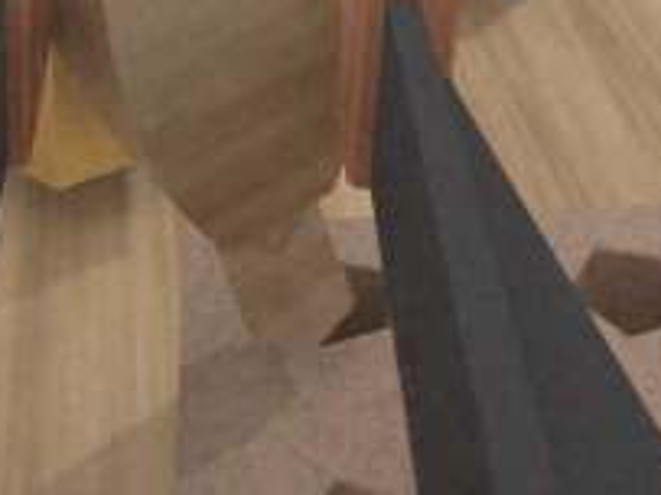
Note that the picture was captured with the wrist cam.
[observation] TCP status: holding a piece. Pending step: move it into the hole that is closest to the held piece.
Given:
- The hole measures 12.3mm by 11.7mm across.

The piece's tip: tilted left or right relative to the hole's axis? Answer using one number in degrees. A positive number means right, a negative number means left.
+13.3
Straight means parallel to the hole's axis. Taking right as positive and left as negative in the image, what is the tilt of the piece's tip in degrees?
13.3°
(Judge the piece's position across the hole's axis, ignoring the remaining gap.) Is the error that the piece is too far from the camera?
No
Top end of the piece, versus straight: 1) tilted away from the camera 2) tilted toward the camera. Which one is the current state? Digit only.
1
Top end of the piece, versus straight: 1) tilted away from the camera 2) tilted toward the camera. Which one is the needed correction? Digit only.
2
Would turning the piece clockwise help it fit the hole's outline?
Yes.
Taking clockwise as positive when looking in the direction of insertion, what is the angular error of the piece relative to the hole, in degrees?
-28.3°
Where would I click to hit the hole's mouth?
(335,298)
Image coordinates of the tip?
(300,314)
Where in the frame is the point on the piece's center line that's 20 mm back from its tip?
(236,145)
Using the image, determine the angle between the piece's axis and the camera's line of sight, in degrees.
51.5°
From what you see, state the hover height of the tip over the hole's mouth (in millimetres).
4.2 mm
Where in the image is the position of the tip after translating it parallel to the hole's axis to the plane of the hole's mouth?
(303,347)
